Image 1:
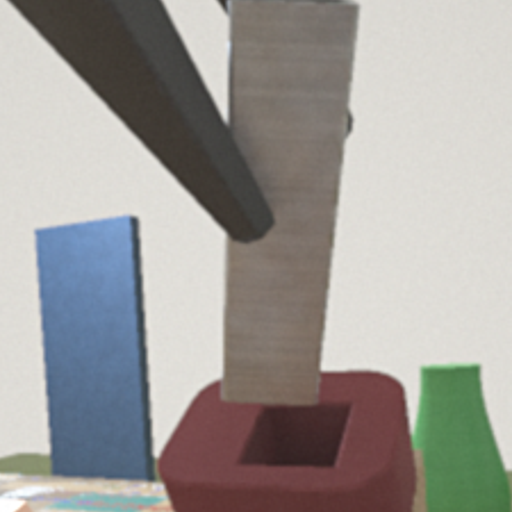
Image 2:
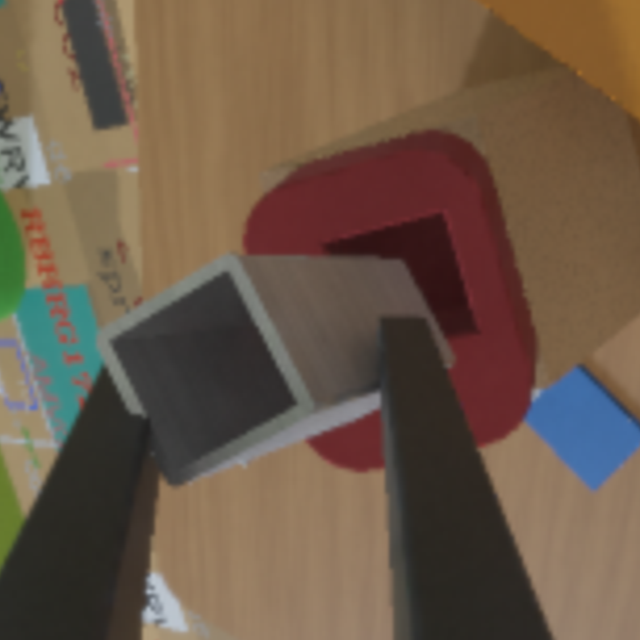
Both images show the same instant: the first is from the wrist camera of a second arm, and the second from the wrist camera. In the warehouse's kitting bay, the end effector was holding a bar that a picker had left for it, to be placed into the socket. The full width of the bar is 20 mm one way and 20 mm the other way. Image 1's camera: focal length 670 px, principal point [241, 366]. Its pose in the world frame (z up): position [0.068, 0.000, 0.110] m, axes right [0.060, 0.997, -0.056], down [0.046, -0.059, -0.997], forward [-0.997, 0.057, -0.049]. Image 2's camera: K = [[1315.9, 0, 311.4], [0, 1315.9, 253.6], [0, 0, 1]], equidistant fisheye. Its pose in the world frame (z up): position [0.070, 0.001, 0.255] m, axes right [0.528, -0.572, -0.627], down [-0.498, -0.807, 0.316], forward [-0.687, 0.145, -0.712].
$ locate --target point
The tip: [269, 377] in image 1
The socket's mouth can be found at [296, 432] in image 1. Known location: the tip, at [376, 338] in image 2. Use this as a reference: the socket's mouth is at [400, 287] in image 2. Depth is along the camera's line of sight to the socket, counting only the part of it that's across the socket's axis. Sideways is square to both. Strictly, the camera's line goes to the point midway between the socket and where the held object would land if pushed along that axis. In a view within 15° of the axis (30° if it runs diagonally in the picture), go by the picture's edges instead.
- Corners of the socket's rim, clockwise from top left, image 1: [264, 404], [351, 403], [334, 465], [238, 462]
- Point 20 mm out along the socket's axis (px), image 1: [278, 357]
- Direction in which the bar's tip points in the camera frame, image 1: [-0.03, 0.85, 0.53]
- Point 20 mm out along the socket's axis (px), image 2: [384, 318]
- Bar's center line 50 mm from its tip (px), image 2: [273, 358]
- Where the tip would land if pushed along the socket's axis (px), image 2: [387, 318]
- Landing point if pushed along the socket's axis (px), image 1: [280, 421]
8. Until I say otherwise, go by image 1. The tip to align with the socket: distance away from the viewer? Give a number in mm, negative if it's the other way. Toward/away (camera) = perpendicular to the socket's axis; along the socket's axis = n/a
-5.4
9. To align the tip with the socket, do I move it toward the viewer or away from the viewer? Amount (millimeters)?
Toward, 5.4 mm
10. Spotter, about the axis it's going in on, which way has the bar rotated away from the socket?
Counterclockwise
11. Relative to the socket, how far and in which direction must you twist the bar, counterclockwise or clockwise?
Twist it 16° clockwise.
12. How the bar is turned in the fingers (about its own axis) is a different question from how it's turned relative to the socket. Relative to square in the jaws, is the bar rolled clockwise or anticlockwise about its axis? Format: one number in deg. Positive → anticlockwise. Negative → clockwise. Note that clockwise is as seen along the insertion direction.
29
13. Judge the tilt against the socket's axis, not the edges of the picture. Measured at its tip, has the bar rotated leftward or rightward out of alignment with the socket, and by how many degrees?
Leftward, 15°
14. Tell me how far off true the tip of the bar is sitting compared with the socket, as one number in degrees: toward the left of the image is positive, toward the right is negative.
15°
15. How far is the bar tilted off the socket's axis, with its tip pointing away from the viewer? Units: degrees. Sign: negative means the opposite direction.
3
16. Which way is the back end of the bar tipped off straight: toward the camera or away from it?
The back end is tipped toward the camera.
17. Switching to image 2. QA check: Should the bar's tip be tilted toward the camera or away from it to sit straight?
The tip should be tilted 9° toward the camera.
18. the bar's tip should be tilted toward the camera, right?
yes
